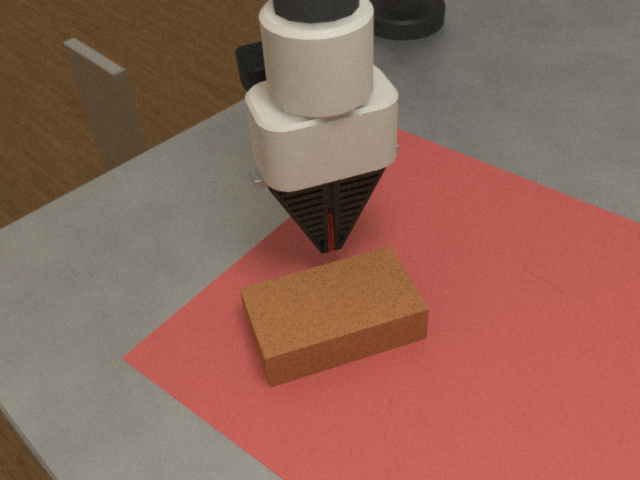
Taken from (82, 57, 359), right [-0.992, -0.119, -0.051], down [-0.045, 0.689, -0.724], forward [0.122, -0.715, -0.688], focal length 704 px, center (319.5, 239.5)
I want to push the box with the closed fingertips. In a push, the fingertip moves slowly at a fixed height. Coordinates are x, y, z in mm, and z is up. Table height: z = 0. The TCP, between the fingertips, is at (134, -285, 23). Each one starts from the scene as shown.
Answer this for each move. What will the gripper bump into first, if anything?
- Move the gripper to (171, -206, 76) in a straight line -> Nothing
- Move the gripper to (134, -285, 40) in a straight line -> Nothing
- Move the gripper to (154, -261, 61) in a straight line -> Nothing
